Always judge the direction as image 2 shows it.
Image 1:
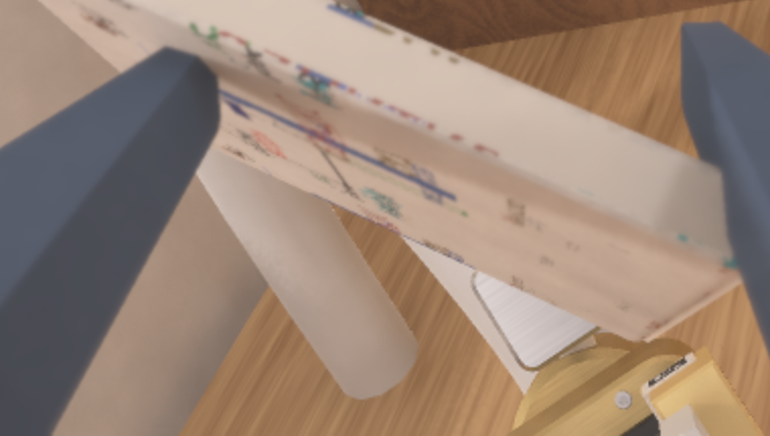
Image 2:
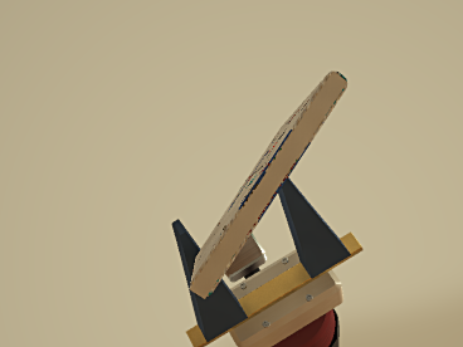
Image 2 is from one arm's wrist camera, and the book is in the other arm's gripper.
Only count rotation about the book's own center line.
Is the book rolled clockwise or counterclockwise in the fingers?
Counterclockwise
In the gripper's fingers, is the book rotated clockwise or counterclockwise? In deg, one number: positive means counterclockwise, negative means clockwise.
25.9
